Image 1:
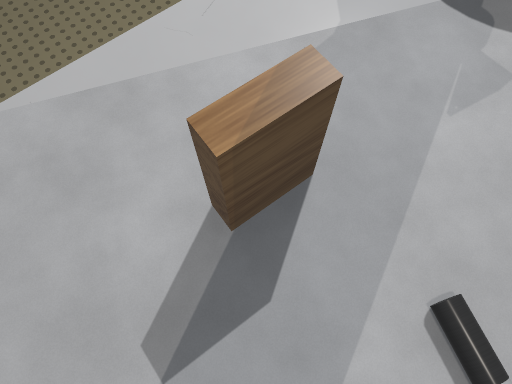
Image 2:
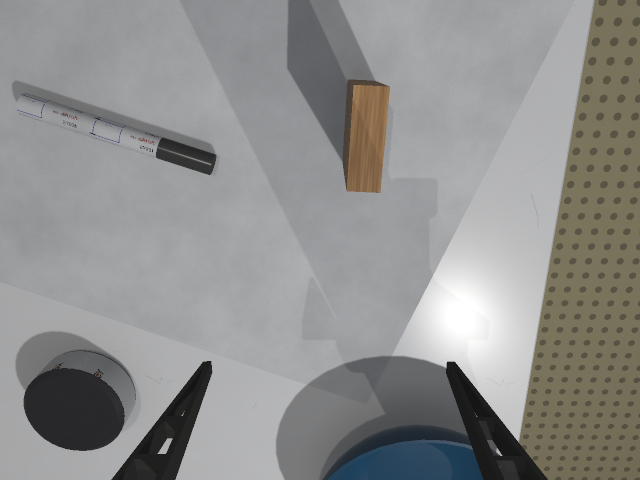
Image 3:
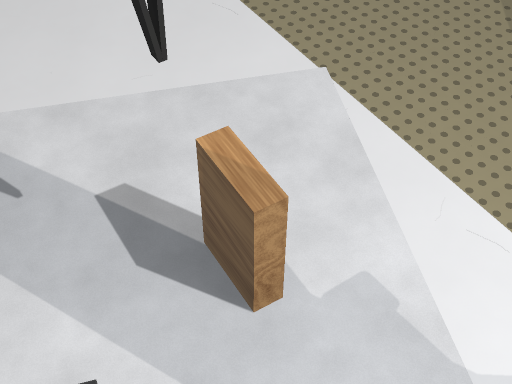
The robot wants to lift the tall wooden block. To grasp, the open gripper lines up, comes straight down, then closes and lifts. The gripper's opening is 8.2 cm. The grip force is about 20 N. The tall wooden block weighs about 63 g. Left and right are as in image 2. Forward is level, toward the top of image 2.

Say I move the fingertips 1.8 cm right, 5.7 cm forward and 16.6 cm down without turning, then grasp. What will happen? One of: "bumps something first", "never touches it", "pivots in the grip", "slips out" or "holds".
holds

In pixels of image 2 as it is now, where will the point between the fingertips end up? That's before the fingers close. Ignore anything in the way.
(358, 134)

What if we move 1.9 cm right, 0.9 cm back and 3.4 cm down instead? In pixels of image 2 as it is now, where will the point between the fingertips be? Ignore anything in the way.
(373, 338)

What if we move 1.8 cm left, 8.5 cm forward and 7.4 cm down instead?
(288, 99)

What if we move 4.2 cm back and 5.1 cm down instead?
(327, 379)
